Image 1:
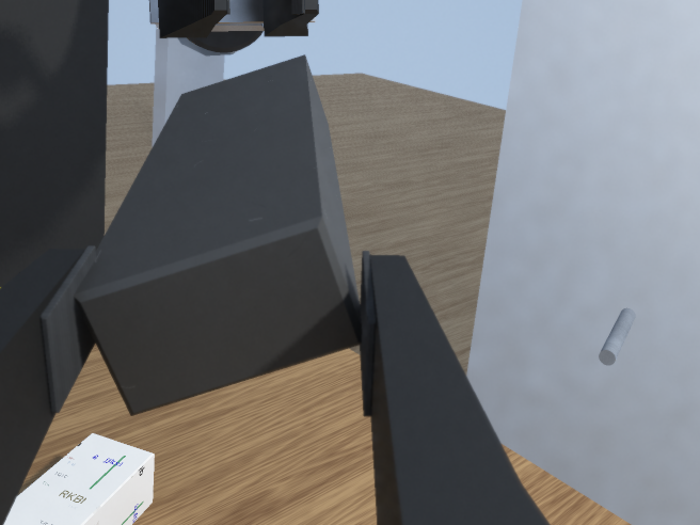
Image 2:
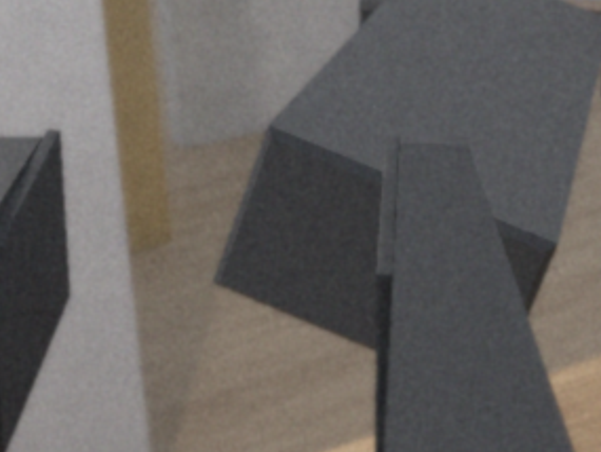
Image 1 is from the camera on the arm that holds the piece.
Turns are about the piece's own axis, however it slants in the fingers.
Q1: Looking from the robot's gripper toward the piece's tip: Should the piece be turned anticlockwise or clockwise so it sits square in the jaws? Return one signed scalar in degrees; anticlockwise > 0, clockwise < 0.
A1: -19
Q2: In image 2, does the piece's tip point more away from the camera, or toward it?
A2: toward
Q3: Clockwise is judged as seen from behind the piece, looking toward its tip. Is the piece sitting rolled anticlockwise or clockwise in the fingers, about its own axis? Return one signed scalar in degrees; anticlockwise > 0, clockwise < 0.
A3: 19
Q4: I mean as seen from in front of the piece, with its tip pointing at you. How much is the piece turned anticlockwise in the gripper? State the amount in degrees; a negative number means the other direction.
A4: -19
